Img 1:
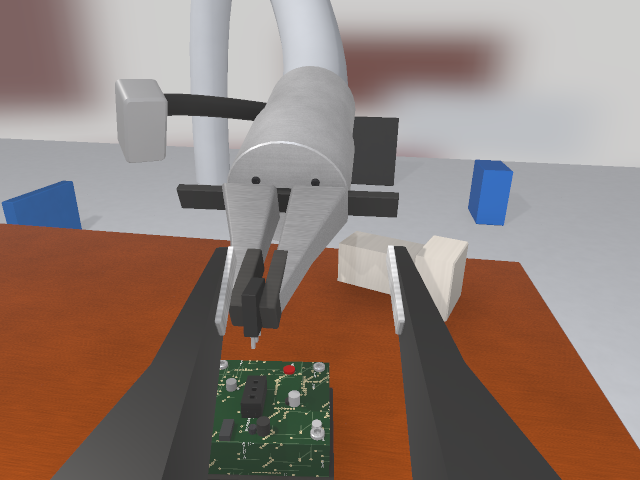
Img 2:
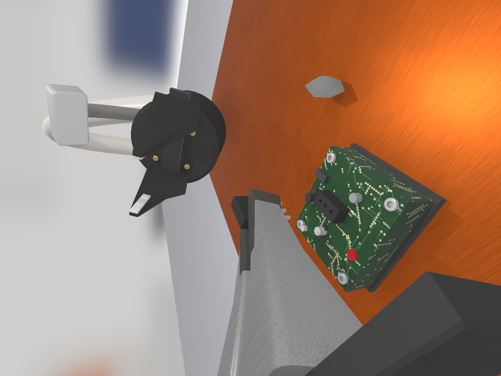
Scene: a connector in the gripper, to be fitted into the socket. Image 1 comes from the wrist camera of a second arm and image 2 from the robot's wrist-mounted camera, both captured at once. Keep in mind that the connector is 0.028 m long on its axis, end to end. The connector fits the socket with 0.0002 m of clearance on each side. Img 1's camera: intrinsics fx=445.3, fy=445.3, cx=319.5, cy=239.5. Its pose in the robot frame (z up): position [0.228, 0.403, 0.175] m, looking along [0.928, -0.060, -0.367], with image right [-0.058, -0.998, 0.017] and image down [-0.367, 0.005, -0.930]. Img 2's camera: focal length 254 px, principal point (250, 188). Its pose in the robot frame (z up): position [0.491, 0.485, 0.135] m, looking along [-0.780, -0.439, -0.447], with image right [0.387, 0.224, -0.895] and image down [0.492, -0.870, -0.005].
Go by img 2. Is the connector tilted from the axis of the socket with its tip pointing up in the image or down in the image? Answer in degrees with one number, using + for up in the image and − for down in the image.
-1

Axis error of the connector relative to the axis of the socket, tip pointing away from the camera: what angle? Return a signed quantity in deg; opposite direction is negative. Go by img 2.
0

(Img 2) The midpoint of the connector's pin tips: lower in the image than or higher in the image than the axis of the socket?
Lower

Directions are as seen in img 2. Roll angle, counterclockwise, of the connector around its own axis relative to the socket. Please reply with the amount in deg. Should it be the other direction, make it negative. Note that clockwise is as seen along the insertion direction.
-6

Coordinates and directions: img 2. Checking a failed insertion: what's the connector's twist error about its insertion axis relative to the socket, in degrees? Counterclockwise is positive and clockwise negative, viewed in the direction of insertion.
-6°

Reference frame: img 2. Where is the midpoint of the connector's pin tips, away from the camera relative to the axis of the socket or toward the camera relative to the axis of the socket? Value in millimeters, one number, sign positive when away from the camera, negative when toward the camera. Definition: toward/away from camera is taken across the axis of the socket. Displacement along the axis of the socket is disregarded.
1.3
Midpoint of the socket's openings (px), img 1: (254, 388)
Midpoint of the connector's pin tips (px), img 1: (256, 341)
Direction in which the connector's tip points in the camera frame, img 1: [-0.01, 0.93, 0.37]
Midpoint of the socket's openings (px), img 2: (325, 206)
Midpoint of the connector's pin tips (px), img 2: (285, 210)
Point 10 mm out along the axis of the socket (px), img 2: (311, 206)
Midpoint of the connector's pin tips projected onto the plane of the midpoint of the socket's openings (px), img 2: (323, 209)
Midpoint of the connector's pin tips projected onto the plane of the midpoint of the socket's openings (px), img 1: (258, 389)

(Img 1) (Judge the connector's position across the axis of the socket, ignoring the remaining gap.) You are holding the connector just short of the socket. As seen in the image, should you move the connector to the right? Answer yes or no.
No

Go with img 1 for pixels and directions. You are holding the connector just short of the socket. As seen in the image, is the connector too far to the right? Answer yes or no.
Yes
